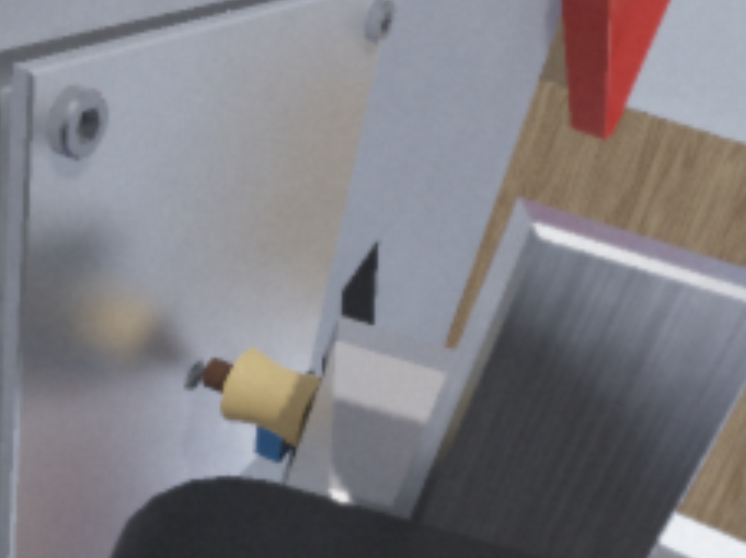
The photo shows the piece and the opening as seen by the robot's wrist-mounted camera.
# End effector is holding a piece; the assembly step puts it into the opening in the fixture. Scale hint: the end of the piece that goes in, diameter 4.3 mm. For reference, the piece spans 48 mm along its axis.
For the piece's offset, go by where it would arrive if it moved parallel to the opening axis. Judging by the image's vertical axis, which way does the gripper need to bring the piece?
Down
